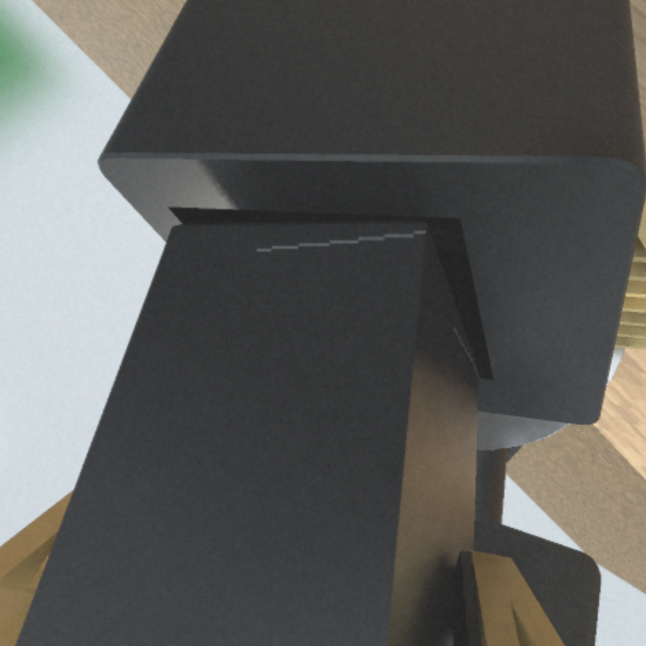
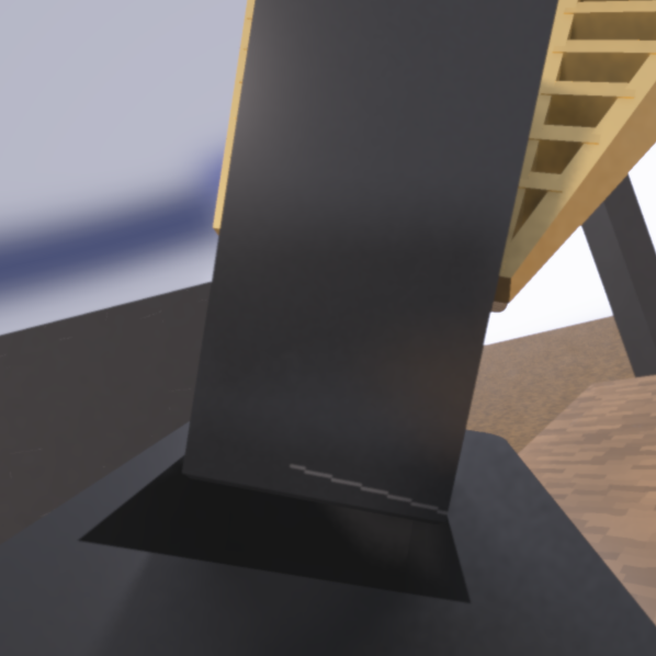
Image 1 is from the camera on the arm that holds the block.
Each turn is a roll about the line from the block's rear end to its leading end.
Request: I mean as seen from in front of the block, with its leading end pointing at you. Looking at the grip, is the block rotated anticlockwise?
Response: No
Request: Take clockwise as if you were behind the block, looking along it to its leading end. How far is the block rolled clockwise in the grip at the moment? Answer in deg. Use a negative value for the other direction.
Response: -20.7
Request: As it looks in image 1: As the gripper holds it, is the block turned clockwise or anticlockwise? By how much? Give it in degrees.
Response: Anticlockwise, 20.7°
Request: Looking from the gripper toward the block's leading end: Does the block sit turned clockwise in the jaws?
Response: No
